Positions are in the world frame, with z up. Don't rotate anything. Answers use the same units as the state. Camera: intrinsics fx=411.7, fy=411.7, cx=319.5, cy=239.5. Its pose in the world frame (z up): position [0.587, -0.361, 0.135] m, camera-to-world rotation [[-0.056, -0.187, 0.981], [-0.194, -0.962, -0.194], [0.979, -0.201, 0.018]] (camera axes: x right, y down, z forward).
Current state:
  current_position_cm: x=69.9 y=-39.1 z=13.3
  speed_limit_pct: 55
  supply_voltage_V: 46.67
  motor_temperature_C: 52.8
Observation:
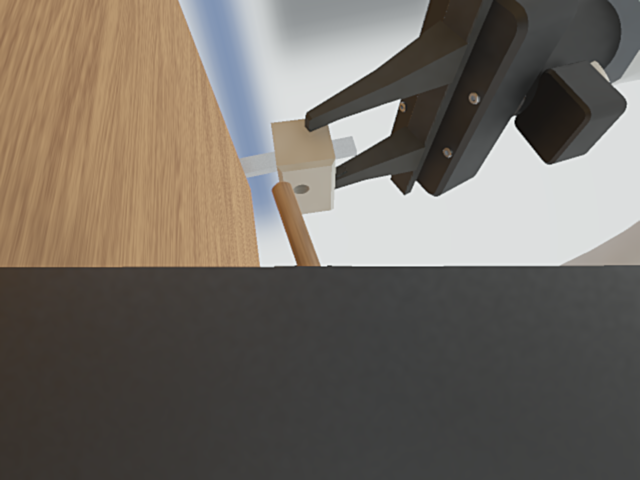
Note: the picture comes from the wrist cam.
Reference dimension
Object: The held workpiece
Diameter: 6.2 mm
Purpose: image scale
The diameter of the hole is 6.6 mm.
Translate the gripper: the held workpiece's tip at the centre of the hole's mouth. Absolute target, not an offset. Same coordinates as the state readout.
x=74.0 y=-39.6 z=13.9
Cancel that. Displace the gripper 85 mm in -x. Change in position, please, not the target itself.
x=-8.5 y=0.0 z=0.0
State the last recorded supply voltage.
46.67 V
